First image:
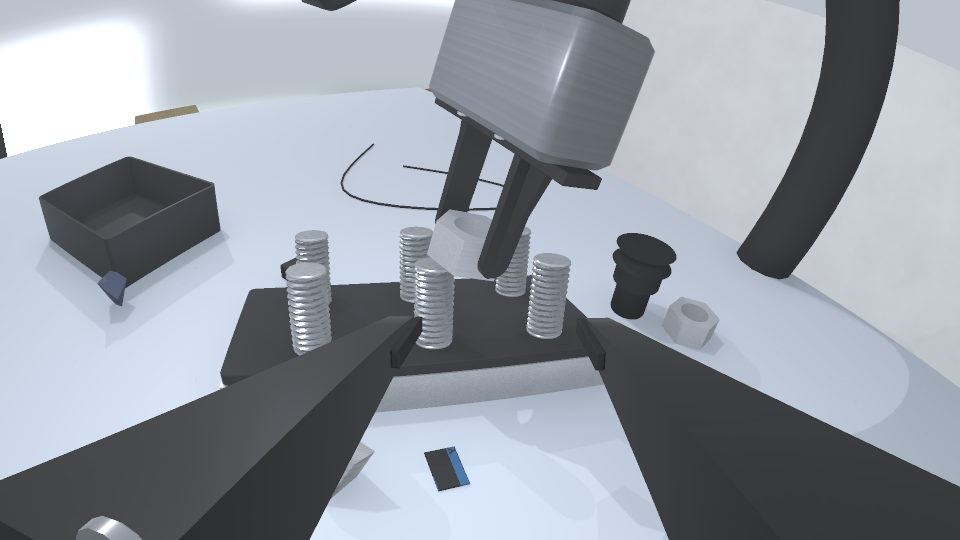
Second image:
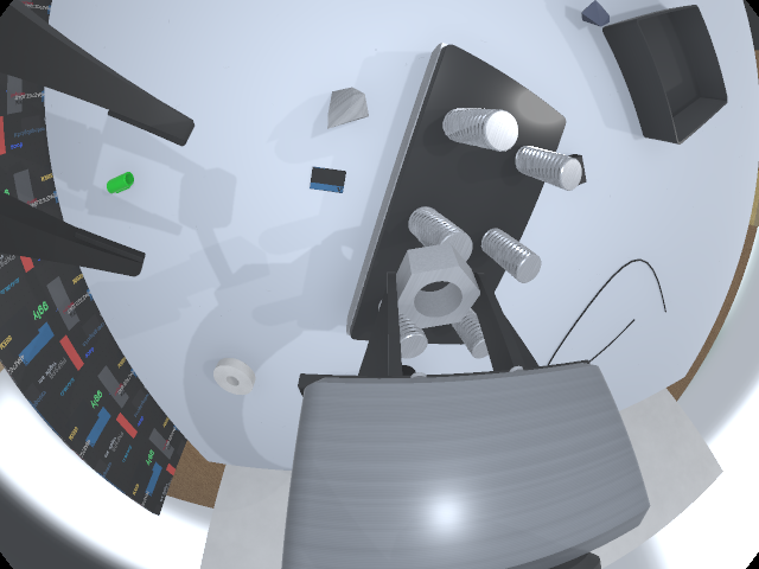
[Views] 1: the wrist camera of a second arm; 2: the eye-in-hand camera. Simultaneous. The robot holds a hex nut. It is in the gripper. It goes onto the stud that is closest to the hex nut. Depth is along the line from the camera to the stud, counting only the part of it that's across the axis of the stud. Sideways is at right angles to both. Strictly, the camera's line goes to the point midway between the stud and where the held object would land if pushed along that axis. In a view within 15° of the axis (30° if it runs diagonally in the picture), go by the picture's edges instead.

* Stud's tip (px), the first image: x=434, y=263
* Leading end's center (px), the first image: x=465, y=260
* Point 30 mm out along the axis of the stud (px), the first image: x=436, y=212
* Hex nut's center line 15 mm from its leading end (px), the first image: x=473, y=236
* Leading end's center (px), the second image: x=432, y=274
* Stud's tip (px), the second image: x=455, y=251
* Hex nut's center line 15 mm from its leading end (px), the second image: x=436, y=293
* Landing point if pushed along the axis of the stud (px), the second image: x=428, y=270
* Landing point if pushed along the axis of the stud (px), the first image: x=465, y=270
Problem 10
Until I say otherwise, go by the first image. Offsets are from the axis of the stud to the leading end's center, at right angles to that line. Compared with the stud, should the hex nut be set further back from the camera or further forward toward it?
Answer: Further back
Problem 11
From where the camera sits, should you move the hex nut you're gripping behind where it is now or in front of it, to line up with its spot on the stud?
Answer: Behind
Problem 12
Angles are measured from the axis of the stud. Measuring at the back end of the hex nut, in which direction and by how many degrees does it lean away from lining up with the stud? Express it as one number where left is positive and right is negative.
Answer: -13°
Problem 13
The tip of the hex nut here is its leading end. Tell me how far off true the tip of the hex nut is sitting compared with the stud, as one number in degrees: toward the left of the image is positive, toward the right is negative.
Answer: 13°
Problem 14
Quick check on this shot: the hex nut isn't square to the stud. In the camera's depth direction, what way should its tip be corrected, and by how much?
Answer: Toward the camera, 8°
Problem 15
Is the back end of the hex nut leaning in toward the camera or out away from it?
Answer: toward
